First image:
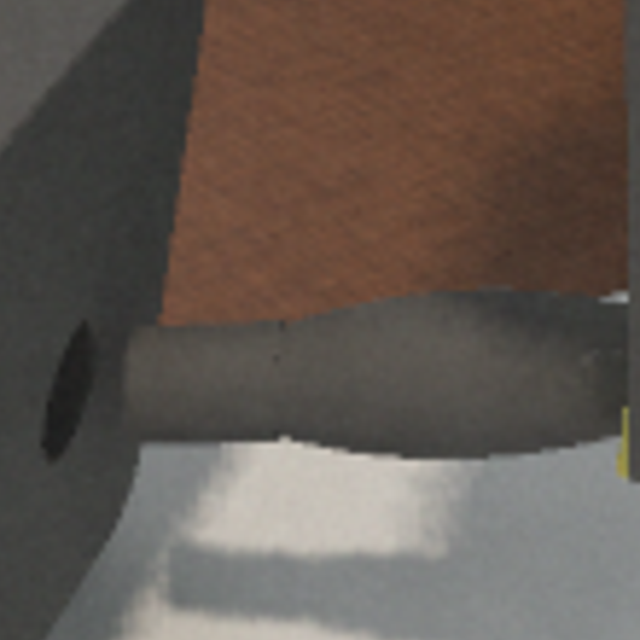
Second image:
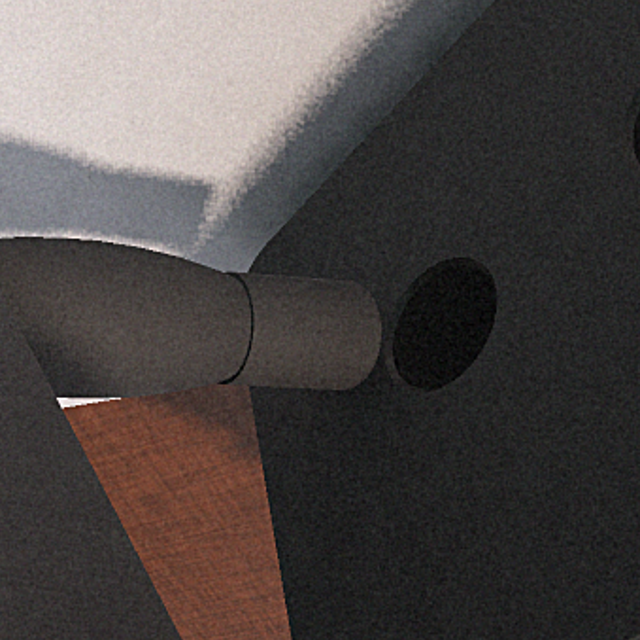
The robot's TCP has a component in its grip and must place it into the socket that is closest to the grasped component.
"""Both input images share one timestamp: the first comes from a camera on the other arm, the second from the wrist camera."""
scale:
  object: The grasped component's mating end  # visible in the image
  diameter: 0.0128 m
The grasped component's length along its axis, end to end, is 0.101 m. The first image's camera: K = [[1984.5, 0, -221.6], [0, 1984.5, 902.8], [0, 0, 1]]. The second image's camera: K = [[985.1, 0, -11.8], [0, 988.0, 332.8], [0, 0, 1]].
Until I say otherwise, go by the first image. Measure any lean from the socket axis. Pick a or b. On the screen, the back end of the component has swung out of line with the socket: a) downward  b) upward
b
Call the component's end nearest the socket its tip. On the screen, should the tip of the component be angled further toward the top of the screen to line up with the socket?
Yes
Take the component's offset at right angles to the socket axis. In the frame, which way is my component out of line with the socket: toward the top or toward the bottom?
top
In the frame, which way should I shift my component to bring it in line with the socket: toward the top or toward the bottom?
bottom
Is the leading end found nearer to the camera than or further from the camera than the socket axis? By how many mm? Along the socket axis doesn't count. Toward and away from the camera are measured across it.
8.8 mm further
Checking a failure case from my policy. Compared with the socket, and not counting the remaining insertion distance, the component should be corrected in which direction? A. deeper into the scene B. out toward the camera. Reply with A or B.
B
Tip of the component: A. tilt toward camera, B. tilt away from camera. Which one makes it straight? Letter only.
B
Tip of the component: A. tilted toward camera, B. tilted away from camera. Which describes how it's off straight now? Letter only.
A
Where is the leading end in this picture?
(132, 386)
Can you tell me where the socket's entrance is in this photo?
(71, 391)
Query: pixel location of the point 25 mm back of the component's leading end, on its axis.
(368, 378)
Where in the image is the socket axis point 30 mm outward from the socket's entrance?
(343, 466)
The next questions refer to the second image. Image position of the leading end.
(348, 335)
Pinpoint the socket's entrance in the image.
(436, 324)
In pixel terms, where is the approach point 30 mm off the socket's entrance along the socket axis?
(210, 222)
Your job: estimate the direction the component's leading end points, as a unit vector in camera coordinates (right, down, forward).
[0.97, 0.05, 0.25]
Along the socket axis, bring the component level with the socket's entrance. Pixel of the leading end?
(377, 347)
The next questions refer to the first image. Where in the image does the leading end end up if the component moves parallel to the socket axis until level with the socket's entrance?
(96, 376)
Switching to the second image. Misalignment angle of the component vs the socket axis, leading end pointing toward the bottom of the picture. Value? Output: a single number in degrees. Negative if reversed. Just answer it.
-17
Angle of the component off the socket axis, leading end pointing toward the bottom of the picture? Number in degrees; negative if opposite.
-17
